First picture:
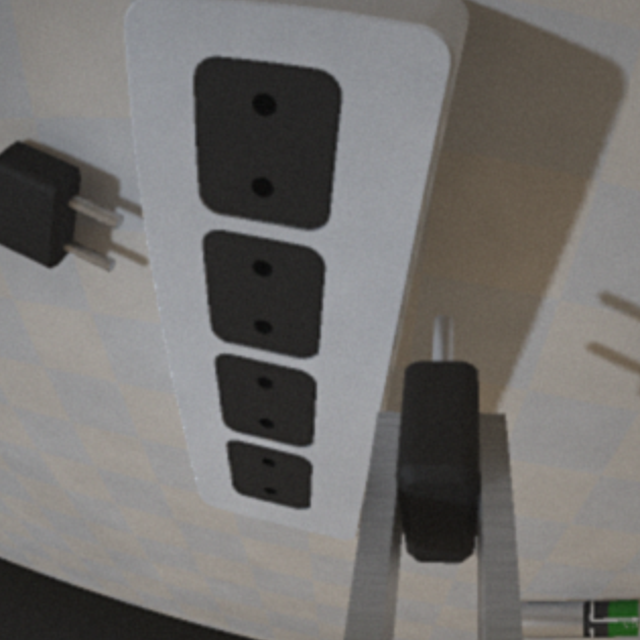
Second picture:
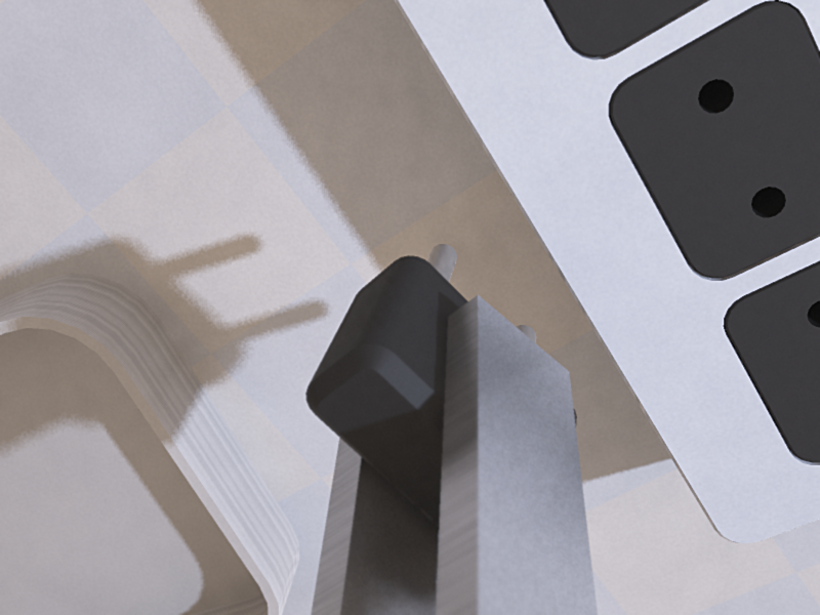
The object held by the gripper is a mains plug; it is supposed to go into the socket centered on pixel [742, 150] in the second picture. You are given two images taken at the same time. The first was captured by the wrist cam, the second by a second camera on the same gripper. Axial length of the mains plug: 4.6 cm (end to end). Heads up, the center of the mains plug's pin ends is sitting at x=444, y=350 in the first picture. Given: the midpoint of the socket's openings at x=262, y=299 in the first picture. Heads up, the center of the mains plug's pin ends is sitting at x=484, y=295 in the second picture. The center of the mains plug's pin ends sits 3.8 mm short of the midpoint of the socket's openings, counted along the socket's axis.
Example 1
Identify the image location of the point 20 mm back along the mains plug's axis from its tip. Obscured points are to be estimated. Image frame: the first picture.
x=442, y=419

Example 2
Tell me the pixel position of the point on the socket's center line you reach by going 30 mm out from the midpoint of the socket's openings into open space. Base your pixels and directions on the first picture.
x=217, y=392

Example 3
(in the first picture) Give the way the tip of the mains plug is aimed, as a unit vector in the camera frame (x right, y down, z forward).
[0.06, -0.77, 0.64]

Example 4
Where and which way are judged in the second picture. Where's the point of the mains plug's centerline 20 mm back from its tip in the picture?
x=466, y=361

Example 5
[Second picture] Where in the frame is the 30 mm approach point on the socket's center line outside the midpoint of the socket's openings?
x=795, y=222

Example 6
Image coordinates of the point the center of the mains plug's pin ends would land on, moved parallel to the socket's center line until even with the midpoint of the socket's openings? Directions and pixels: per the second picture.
x=485, y=285

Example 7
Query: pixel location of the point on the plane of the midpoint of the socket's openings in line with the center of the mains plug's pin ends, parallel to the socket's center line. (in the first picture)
x=446, y=338

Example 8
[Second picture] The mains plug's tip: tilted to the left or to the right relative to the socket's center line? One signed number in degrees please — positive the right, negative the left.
6

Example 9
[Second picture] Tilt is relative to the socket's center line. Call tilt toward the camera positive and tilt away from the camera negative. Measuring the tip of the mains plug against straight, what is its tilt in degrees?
+2°

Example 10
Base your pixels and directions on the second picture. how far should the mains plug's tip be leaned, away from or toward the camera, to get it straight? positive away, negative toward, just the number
+2°

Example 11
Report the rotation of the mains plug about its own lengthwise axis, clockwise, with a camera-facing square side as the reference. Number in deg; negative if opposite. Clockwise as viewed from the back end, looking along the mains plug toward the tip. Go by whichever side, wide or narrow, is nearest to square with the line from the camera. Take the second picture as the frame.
34

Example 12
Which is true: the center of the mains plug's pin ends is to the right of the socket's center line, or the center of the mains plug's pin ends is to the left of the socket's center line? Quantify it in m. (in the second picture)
0.0432 m left

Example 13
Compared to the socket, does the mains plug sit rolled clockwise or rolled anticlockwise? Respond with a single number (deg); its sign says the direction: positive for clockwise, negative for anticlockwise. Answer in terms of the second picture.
-12

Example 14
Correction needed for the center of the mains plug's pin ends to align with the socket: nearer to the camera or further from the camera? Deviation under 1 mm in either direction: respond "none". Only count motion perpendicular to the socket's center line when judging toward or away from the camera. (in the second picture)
Nearer

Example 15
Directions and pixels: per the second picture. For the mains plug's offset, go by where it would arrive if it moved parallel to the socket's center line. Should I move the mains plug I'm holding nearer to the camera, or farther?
I should move it nearer.
